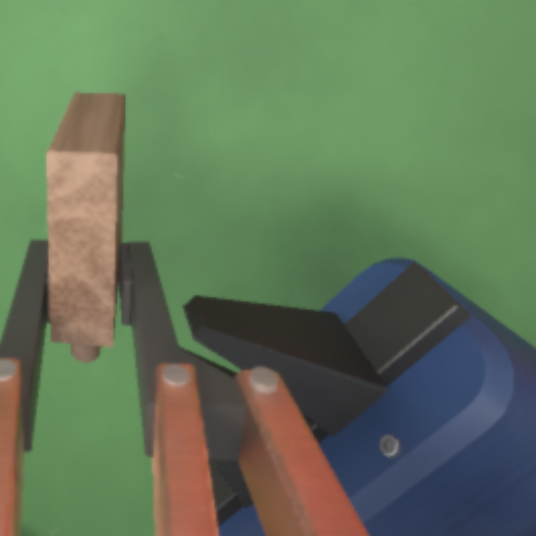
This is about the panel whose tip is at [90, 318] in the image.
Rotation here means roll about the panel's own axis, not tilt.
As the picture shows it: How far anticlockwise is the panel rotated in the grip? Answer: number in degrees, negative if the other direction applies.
-5.3
